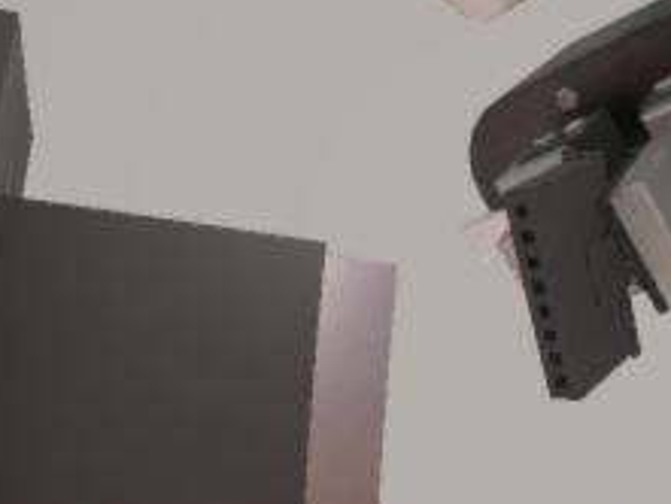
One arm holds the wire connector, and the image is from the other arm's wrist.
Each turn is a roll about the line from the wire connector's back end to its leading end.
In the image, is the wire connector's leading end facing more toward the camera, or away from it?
Toward
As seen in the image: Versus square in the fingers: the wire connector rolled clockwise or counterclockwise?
Clockwise
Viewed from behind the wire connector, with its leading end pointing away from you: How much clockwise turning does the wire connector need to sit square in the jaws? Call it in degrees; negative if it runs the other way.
15.3
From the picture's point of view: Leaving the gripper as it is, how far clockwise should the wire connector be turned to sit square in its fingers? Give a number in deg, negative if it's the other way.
-15.3
